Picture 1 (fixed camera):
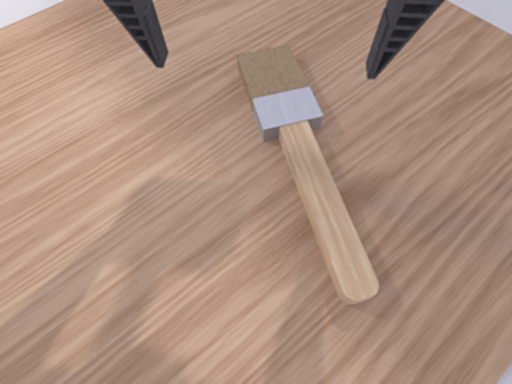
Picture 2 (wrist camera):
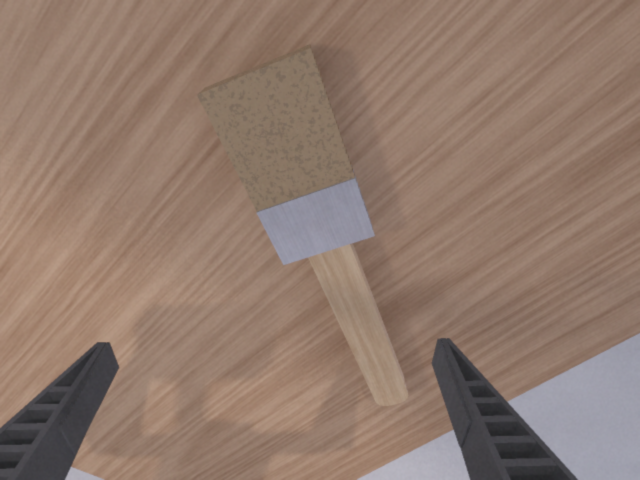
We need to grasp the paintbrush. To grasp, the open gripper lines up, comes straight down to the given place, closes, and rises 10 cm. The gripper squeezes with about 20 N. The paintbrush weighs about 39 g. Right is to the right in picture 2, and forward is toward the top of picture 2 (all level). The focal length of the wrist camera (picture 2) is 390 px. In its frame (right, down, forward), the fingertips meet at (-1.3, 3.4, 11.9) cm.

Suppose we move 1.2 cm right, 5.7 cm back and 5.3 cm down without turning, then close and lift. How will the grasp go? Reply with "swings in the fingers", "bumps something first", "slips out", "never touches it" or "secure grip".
secure grip

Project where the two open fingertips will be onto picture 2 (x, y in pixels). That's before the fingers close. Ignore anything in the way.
(217, 350) and (411, 348)
